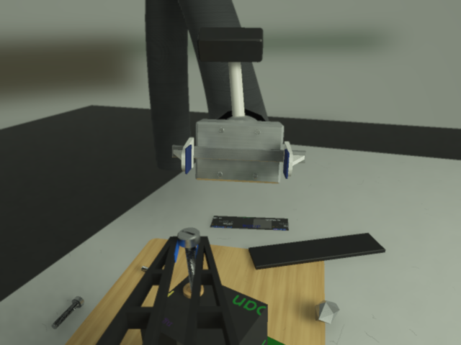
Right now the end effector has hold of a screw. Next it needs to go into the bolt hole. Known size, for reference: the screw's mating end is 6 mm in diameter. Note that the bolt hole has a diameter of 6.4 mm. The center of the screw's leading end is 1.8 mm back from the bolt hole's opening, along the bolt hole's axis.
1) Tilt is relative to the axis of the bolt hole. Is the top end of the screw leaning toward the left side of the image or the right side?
Left side

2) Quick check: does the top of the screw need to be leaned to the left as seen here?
No.

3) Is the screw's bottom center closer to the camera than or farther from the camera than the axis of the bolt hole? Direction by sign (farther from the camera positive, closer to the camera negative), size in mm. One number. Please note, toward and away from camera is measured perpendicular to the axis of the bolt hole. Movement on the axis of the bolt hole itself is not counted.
-3

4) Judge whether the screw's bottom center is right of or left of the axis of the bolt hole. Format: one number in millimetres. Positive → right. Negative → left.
1

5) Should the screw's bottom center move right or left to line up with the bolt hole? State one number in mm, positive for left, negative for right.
1
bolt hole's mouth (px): (193, 288)
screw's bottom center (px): (196, 289)
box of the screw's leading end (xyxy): [190, 285, 201, 293]
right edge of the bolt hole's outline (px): (198, 287)
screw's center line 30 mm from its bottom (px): (189, 242)
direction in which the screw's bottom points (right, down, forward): [0.07, 0.93, 0.37]
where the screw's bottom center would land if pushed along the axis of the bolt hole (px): (196, 291)
